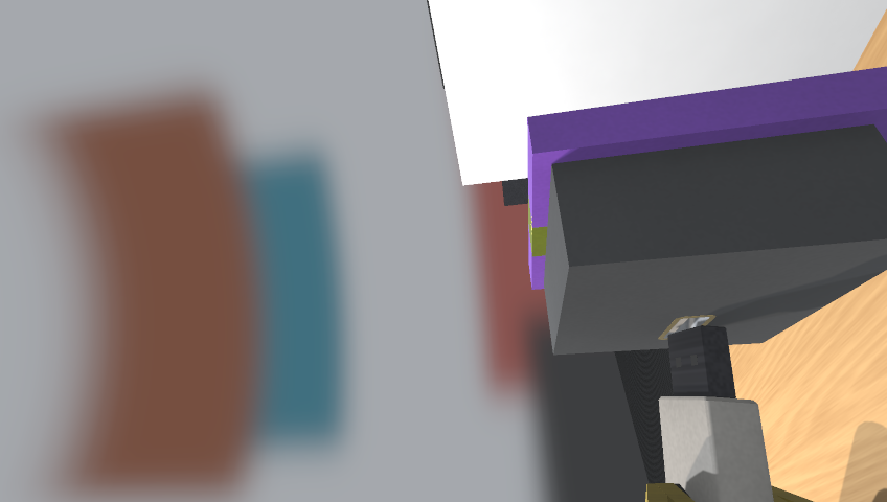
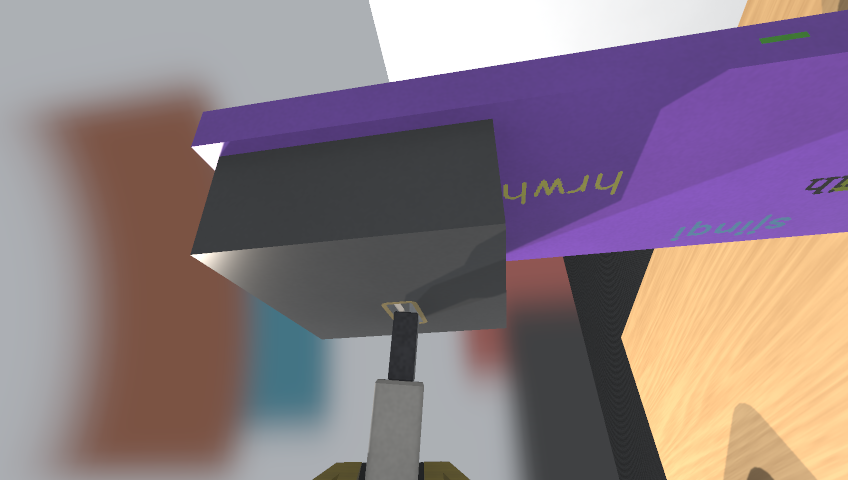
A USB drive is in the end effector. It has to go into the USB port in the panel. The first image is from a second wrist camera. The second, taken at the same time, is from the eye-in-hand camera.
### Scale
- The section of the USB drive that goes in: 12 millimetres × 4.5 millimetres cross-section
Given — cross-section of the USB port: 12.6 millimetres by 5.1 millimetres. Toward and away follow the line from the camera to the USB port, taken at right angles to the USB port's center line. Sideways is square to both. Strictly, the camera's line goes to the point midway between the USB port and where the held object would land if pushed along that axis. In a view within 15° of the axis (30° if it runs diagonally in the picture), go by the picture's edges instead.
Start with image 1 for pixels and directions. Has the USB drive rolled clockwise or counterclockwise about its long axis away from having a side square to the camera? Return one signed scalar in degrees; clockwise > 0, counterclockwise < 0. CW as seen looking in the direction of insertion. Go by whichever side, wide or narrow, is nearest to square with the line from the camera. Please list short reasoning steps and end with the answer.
Across its tip, its midline runs from [682, 330] to [706, 331]
Square to the camera, that would run from [681, 331] to [708, 330]
So it's rolled about 30° clockwise
=> 30
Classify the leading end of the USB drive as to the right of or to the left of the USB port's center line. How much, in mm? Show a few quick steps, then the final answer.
Tip at [694, 331], USB port at [684, 328]
Gap along the axis ≈ 1.3 mm
Pushed straight in, it lands at [692, 324]
Its miss has a component of 8.6 px right
Scale that way ≈ 5.88 px/mm
Offset = 8.6 / 5.88 = 1.5 mm
=> 1.5 mm right
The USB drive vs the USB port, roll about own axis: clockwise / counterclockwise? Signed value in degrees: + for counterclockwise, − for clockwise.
-11
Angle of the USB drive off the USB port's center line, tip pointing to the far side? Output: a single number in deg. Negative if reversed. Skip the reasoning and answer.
-6
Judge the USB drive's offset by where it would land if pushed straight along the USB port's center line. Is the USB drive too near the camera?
Yes
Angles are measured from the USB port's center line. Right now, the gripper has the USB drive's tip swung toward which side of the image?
Right
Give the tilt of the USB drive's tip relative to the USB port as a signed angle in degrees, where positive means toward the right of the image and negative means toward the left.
+9°
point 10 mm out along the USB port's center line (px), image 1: [700, 380]
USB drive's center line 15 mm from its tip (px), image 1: [704, 416]
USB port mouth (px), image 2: [405, 313]
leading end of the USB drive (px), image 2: [407, 316]
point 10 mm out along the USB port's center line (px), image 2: [405, 364]
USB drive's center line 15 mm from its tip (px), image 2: [400, 397]
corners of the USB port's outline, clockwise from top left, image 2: [385, 304], [411, 302], [423, 322], [400, 323]
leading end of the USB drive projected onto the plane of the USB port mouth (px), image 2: [407, 310]
